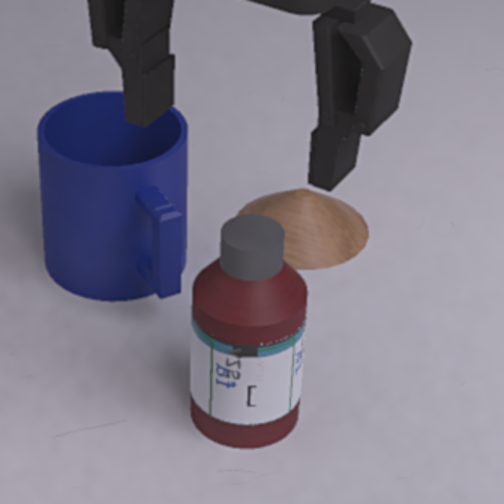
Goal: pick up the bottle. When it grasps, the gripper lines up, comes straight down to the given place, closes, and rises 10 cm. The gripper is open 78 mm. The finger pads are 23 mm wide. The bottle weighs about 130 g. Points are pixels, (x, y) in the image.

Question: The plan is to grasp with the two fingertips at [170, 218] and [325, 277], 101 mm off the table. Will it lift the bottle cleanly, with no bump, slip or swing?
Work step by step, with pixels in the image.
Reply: Way in: clear.
The fingers overlap it by 4 mm from their tips.
Width at the pads: 27 mm
Once gripped, the pads press on it head-on.
Weight: about 130 g
Center of mass: [247, 339], 4 mm horizontally from the middle of where it's gripped
The pads can hold that.
Answer: Yes.
